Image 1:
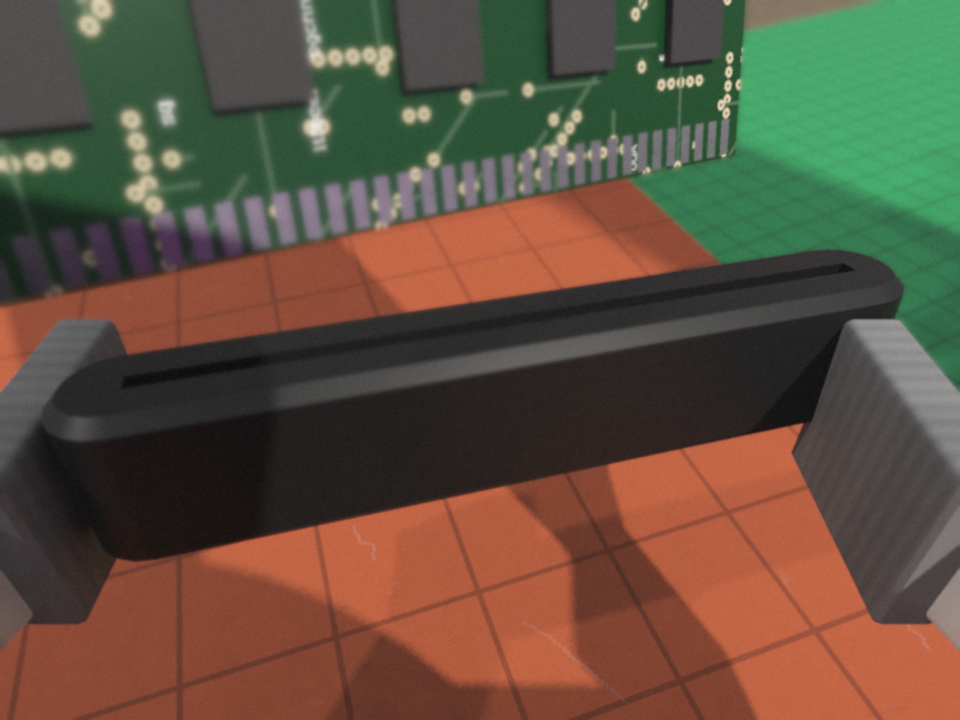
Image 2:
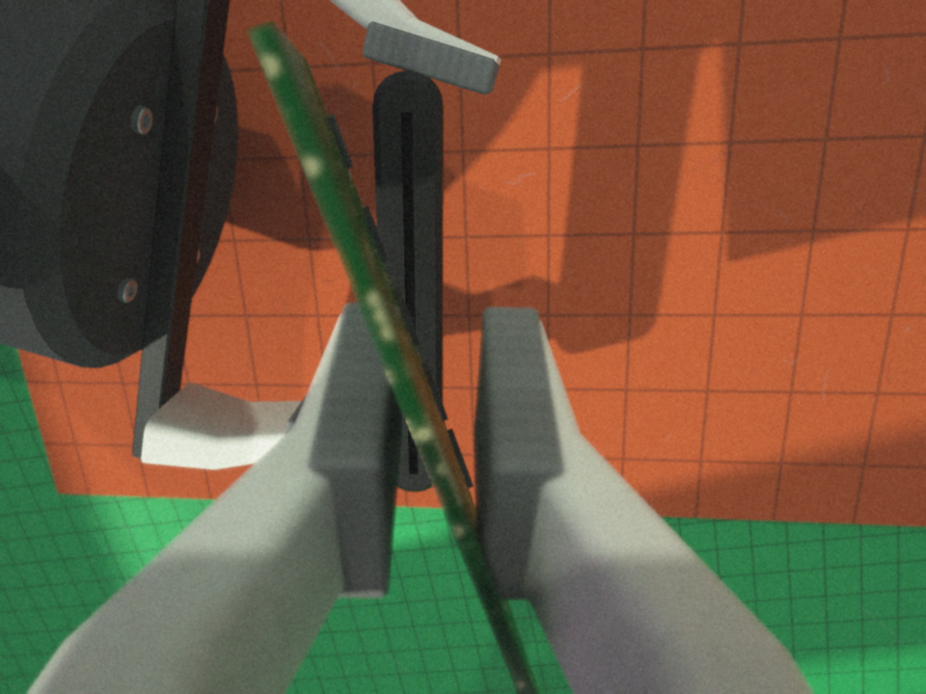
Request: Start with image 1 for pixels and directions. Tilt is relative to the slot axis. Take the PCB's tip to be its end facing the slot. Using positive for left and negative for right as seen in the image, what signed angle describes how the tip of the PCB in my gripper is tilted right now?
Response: -3°

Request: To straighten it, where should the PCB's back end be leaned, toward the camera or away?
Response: It should be leaned toward the camera.

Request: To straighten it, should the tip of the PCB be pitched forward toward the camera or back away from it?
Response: The tip should be pitched back away from the camera.

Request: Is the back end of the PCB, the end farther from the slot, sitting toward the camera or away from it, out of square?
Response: Away from it

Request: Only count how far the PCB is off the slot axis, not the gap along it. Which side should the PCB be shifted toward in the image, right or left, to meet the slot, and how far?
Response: Right, 8.6 mm

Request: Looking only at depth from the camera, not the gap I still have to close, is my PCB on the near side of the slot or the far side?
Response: It's on the near side.

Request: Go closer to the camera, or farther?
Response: Farther.
